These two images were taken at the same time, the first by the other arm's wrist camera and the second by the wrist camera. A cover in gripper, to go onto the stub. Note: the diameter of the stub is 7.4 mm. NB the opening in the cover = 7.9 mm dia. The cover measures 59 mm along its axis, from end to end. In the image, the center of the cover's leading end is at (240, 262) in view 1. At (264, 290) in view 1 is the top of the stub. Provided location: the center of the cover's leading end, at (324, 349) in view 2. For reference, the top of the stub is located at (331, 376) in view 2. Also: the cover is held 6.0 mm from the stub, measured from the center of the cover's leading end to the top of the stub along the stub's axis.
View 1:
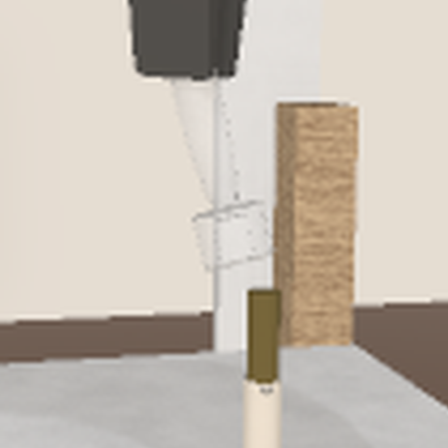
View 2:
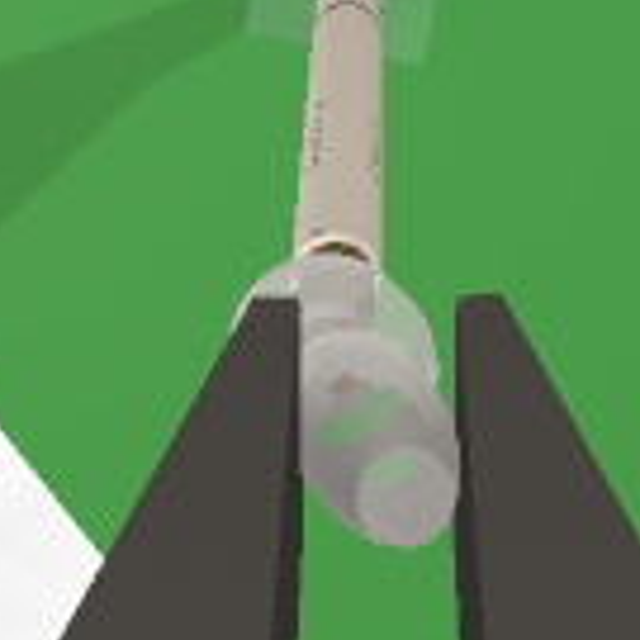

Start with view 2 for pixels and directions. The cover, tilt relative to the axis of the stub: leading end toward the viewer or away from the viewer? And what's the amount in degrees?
19° away

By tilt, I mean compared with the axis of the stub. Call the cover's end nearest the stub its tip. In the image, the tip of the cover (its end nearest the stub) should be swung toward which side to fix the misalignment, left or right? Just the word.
right

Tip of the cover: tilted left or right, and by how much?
Left by 5°

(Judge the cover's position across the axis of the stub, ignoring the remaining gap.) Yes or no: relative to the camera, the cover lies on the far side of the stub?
No

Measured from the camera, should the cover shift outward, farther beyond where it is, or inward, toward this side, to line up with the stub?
Outward
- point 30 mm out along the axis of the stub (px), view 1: (266, 152)
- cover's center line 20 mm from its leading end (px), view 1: (217, 173)
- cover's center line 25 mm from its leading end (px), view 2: (351, 397)
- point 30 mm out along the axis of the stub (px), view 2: (322, 571)
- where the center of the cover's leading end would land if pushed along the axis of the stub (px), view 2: (326, 316)
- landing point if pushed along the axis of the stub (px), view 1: (239, 289)
